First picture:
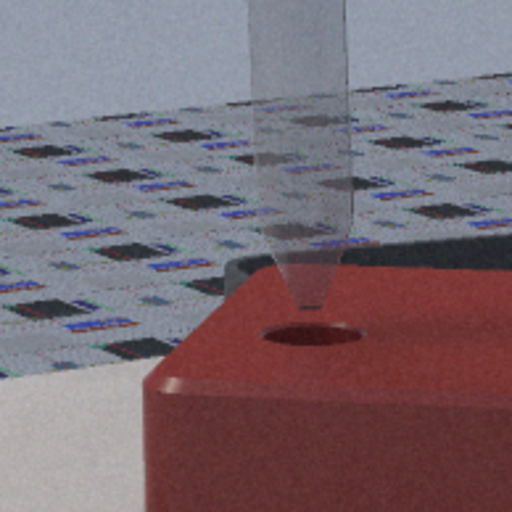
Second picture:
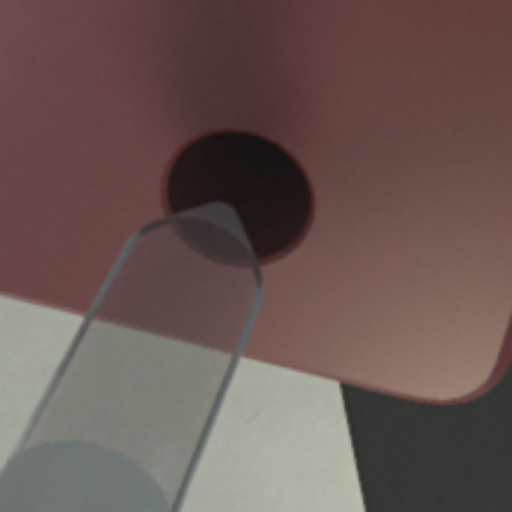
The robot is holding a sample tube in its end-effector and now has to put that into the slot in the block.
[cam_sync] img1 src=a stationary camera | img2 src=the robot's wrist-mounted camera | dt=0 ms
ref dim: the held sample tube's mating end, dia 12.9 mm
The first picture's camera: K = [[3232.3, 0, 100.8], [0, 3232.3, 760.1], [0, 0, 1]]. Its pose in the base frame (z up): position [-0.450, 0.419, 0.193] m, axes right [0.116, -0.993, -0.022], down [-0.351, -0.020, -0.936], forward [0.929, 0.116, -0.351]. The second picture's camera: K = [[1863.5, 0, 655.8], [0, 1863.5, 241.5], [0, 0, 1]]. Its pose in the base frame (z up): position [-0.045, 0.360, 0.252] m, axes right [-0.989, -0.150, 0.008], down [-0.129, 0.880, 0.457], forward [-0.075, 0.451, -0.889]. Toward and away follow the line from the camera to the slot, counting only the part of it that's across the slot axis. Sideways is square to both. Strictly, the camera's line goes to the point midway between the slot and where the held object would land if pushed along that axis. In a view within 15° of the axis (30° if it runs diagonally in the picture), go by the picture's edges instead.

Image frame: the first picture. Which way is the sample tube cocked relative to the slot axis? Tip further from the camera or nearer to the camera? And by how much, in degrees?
1° nearer
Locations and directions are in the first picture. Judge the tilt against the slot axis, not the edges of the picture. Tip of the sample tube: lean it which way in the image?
Left
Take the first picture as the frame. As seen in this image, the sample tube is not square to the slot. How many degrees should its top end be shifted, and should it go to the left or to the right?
3 degrees, to the right
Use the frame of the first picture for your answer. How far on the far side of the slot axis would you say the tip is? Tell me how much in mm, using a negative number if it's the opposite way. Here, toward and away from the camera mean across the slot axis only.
1.0
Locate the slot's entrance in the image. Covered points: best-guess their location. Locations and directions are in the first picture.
(312, 333)
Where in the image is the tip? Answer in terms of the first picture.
(310, 308)
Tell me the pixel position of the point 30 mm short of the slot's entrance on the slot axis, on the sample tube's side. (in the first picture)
(313, 110)
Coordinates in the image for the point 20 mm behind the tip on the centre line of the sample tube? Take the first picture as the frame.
(303, 160)
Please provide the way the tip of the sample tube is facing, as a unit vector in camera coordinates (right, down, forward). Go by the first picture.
[0.07, 0.94, 0.32]
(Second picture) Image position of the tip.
(220, 216)
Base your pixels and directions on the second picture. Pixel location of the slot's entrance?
(237, 199)
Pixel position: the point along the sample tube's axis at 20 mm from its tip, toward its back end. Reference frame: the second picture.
(166, 332)
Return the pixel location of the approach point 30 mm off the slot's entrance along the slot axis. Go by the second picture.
(166, 362)
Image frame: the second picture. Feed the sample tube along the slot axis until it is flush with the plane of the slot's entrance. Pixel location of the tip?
(227, 201)
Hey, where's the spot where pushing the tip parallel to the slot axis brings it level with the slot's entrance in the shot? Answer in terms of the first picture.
(310, 331)
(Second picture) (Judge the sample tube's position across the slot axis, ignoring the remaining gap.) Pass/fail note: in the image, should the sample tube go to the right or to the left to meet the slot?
To the right
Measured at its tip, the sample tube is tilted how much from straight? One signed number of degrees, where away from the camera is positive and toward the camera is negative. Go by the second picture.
-3°
